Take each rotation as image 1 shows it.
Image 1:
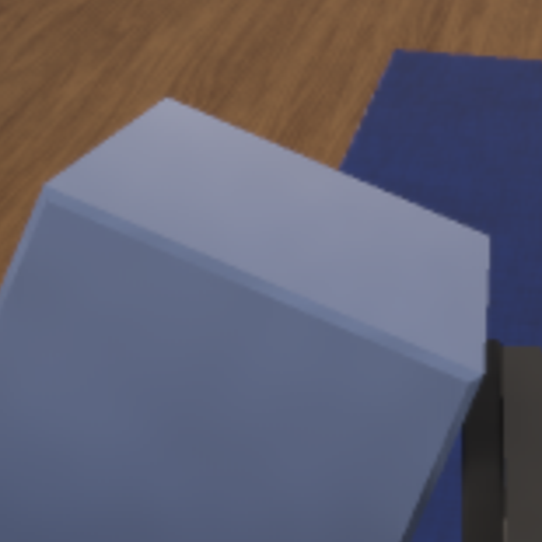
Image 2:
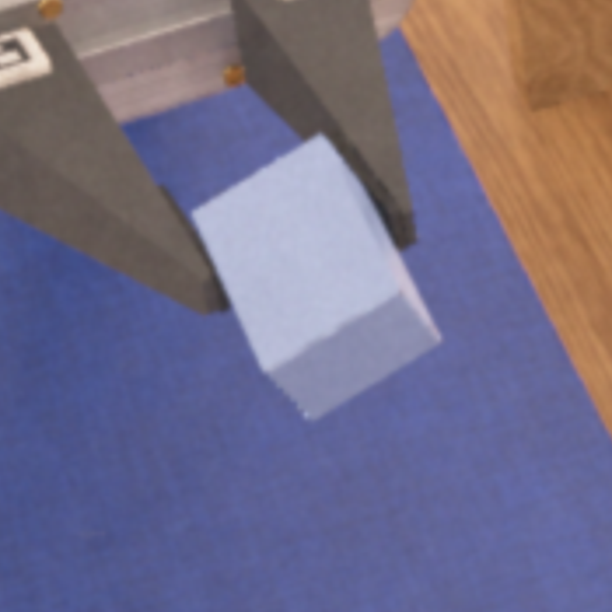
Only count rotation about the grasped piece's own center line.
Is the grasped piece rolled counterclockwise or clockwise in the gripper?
clockwise
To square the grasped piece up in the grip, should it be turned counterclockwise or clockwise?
counterclockwise
